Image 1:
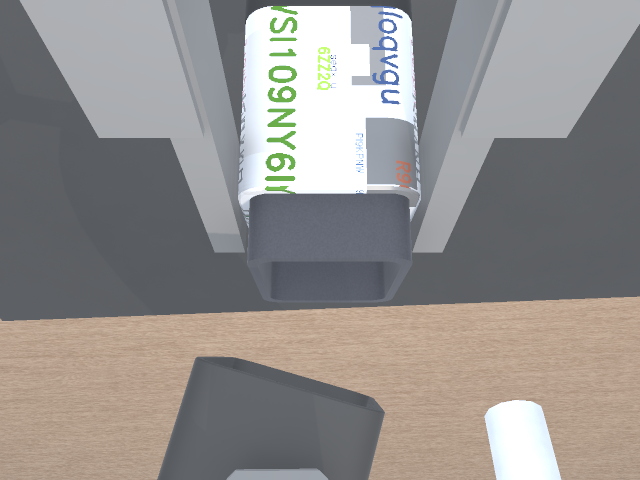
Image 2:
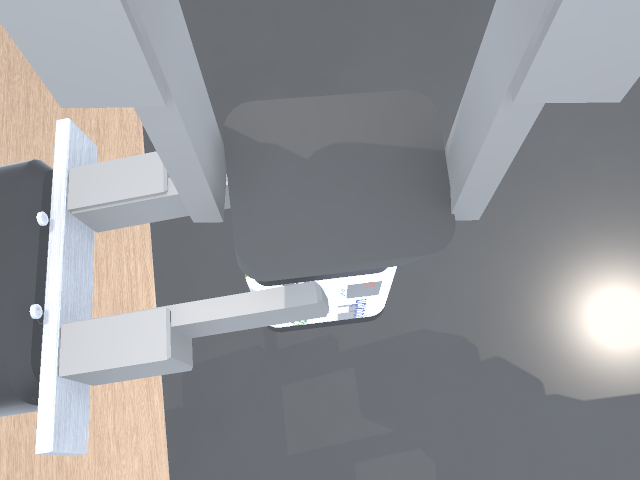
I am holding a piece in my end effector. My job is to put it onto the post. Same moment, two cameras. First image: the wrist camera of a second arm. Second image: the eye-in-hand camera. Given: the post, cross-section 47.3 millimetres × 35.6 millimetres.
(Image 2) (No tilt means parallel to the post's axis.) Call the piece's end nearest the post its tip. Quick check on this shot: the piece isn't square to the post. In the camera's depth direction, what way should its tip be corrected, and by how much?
Toward the camera, 15.2°

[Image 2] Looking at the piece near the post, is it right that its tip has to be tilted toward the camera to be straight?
Yes

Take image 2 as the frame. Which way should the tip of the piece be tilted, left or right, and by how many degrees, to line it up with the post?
Right, 7.6 degrees

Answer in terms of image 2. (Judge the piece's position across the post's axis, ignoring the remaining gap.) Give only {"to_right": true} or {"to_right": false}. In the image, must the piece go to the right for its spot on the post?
{"to_right": false}

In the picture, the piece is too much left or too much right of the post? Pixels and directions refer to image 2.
Too much right

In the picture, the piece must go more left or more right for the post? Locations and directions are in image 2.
More left

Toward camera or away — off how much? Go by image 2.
7.5 mm toward the camera.

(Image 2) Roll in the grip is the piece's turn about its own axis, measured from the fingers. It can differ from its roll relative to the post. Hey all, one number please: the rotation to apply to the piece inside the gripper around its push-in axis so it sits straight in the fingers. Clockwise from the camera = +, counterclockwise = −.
6.8°

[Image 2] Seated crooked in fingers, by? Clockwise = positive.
-6.8°
